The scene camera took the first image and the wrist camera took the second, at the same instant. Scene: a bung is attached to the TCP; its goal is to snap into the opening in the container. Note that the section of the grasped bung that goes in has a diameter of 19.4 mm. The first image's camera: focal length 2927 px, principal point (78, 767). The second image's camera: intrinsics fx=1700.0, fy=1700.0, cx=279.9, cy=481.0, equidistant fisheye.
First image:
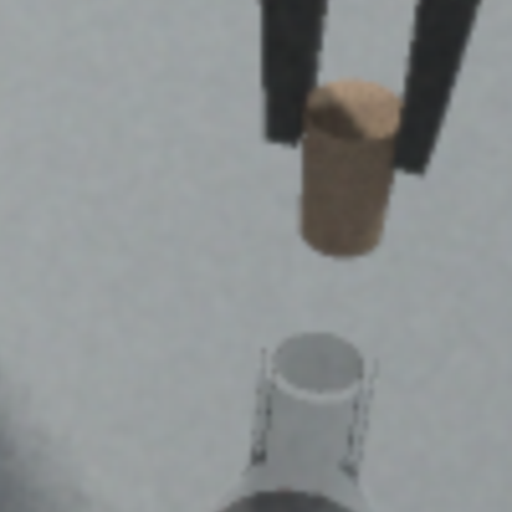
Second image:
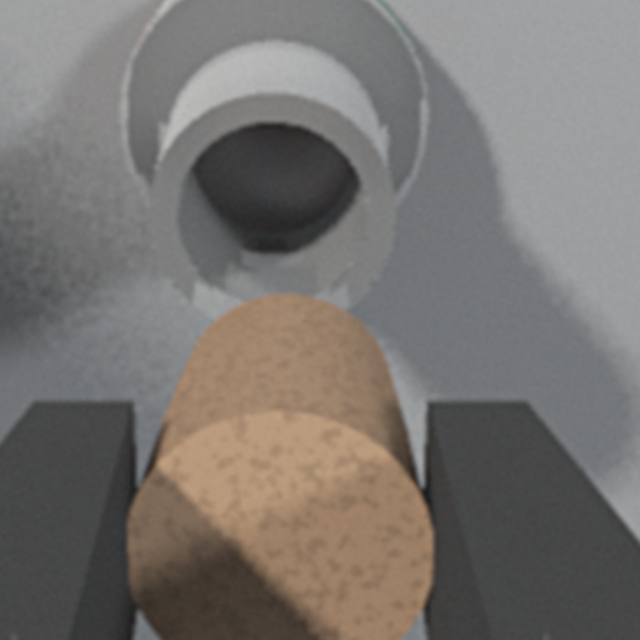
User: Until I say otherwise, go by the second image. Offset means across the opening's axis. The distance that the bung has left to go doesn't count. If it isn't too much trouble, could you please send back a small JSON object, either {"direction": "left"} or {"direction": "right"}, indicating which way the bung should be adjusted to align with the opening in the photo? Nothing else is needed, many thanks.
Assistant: {"direction": "left"}

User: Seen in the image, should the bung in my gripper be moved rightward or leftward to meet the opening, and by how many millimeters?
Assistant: Leftward, 1.4 mm

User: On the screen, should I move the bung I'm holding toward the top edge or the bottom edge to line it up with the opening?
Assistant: top

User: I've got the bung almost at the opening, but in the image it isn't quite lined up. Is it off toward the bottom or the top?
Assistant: bottom
